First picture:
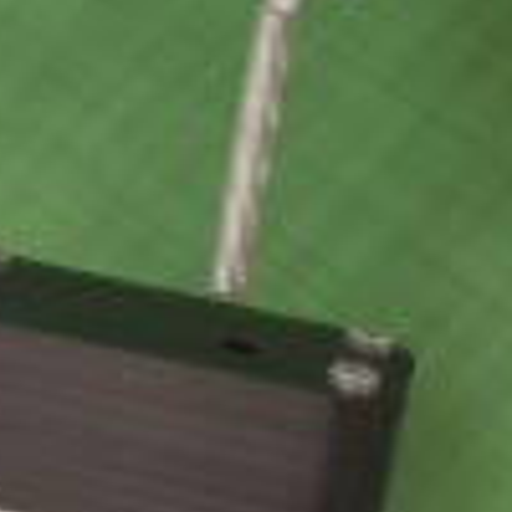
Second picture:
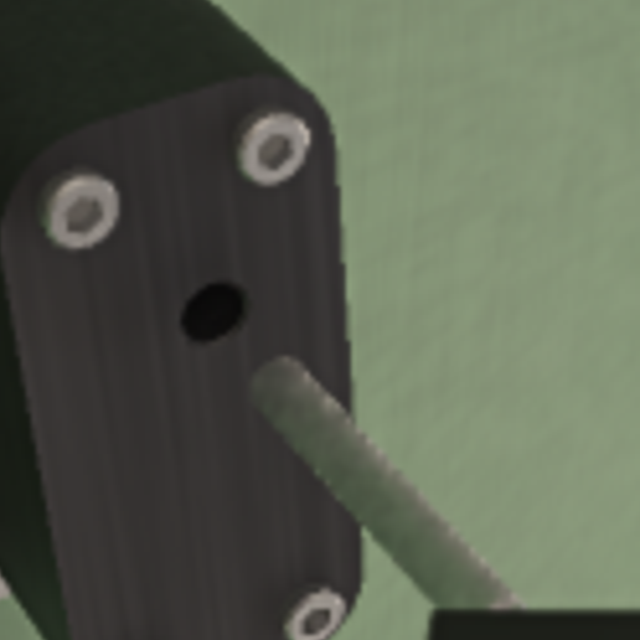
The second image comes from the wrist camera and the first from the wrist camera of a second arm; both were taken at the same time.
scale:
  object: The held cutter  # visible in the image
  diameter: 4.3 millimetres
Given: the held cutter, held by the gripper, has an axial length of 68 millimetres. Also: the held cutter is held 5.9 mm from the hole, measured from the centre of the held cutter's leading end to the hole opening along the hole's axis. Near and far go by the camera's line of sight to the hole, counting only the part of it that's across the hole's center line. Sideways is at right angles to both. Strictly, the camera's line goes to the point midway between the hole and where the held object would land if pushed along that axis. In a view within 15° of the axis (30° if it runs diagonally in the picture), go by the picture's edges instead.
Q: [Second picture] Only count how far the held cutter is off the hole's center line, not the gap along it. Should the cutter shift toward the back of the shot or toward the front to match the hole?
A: Toward the front
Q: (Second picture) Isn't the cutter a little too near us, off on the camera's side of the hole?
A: No
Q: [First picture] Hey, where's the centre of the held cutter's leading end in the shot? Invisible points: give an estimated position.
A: (226, 291)
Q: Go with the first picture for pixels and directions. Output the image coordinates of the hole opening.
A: (242, 345)
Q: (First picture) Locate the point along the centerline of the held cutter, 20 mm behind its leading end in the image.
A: (260, 107)
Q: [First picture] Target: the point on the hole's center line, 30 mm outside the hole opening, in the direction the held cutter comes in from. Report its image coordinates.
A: (294, 70)
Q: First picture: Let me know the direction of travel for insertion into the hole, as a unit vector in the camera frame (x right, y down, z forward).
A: [-0.16, 0.91, 0.37]
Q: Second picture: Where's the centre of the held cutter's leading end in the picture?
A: (273, 380)
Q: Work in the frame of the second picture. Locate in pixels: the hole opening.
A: (214, 315)
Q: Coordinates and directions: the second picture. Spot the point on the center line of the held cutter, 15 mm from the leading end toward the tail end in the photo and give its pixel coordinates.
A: (379, 496)
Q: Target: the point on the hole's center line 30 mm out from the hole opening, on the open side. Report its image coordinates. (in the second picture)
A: (429, 552)
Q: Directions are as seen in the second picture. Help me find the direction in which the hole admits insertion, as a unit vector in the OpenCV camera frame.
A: [-0.53, -0.56, 0.64]
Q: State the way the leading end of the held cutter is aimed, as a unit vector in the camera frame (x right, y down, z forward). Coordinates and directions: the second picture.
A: [-0.53, -0.55, 0.64]
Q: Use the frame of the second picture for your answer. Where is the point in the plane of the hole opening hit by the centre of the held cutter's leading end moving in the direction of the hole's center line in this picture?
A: (235, 338)
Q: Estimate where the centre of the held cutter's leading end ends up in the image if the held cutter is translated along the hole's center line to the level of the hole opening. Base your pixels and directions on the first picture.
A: (216, 343)
